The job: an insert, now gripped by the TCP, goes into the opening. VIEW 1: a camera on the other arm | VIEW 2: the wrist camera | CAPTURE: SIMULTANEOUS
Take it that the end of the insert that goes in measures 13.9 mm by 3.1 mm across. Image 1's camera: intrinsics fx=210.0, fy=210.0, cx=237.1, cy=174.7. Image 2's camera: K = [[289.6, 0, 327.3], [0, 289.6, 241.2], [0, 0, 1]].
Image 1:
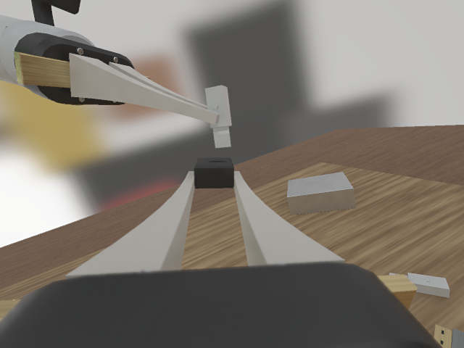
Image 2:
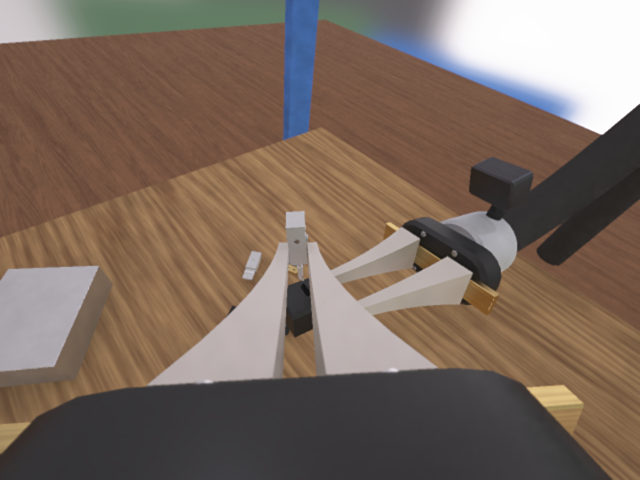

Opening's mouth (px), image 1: (217, 161)
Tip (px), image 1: (223, 147)
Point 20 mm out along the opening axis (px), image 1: (217, 137)
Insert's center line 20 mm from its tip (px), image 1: (220, 122)
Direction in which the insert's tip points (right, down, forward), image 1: [0.11, 0.97, 0.20]
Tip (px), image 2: (300, 273)
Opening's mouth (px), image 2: (306, 290)
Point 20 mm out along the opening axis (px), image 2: (304, 267)
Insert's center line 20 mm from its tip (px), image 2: (298, 252)
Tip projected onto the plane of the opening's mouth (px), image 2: (301, 286)
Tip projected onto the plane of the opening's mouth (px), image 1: (223, 161)
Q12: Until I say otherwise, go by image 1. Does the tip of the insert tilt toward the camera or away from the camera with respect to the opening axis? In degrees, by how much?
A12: 5 degrees toward
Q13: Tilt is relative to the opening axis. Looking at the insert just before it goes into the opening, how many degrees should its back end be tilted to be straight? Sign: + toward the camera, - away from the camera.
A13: +5°
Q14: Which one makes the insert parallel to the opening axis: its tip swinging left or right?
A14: Left
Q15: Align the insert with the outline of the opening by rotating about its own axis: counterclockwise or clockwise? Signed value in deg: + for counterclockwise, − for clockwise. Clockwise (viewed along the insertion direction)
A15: +25
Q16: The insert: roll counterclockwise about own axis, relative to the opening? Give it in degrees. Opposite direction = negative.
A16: -25
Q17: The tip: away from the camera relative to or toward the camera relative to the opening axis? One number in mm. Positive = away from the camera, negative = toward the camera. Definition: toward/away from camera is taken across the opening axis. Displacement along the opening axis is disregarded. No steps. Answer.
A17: +1.1
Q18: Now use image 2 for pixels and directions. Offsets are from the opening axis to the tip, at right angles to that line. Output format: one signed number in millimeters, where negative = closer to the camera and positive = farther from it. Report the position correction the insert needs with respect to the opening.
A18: -4.1
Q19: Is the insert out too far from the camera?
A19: Yes
